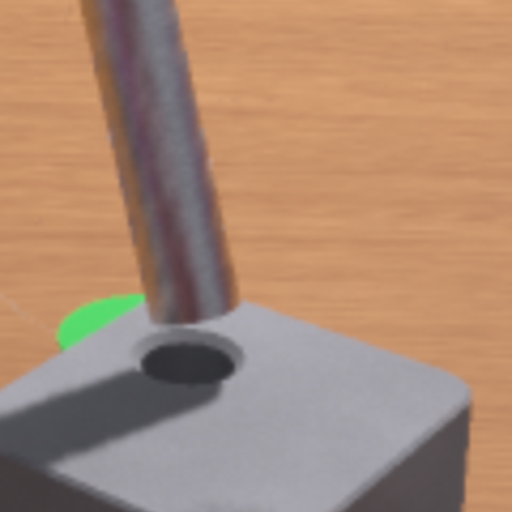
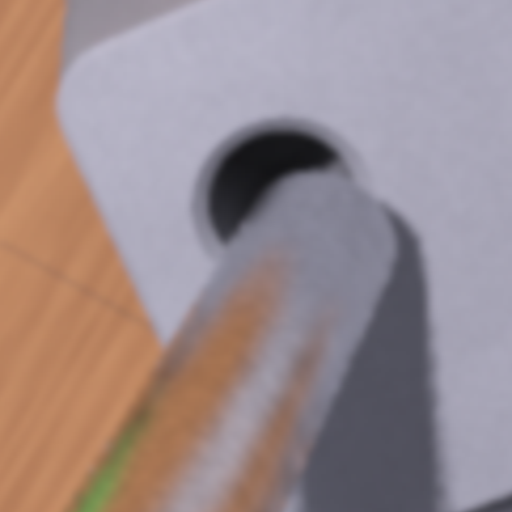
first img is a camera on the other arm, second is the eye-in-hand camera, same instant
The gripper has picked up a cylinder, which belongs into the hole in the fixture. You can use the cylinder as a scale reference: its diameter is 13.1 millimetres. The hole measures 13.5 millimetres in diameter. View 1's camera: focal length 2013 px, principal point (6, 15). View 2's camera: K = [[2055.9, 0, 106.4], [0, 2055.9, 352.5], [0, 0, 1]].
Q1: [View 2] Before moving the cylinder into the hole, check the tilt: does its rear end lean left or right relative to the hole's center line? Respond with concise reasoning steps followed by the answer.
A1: Leading end at (320, 243)
30 mm back along its center line: (232, 406)
If it were straight, that would be at (359, 382)
The difference has a component of 129.6 px left
At about 13.72 px/mm, that's 129.6 / 13.72 = 9.4 mm
Its rear end leans asin(9.4 / 30) = 18° that way, so its leading end points right
Final answer: Left
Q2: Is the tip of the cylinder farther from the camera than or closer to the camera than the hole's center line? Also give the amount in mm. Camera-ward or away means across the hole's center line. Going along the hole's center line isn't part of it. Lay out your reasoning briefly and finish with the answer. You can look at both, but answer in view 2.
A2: View 2: leading end at (320, 243), hole at (282, 205)
View 1: leading end at (195, 311), hole at (187, 356)
Let g be the gap along the axis, d the offset away from view 2's camera, and s the offset to the right in view 2
s ≈ 2.3 mm
In view 2 it looks 3.9 mm out along the axis: 0.33 g + 0.94 d - 0.02 s = 3.9
In view 1 it looks 6.3 mm out along the axis: 0.88 g - 0.36 d - 0.32 s = 6.3
Solving: g = 8.5 mm, d = 1.2 mm
Final answer: 1.2 mm farther
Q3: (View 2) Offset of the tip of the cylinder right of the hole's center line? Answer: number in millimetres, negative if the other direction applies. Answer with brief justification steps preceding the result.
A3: Leading end at (320, 243), hole at (282, 205)
Gap along the axis ≈ 8.5 mm
Pushed straight in, it lands at (311, 211)
Its miss has a component of 26.1 px right
Scale that way ≈ 11.2 px/mm
Offset = 26.1 / 11.2 = 2.3 mm
Final answer: 2.3
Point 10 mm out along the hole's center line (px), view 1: (189, 293)
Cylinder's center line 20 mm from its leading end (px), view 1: (165, 174)
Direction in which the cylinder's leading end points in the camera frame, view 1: [0.22, 0.97, 0.10]
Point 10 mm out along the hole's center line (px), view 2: (292, 243)
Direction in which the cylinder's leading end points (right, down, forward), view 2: [0.30, -0.45, 0.84]
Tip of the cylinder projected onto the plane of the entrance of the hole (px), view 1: (194, 364)
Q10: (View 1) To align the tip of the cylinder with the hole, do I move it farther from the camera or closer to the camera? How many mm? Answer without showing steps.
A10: 2.4 mm farther
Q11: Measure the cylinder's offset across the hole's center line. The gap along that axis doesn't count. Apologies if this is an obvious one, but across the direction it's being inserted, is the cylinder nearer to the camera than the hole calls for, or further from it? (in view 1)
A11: nearer
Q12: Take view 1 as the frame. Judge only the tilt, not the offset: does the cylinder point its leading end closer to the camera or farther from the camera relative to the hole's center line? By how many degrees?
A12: 12° closer
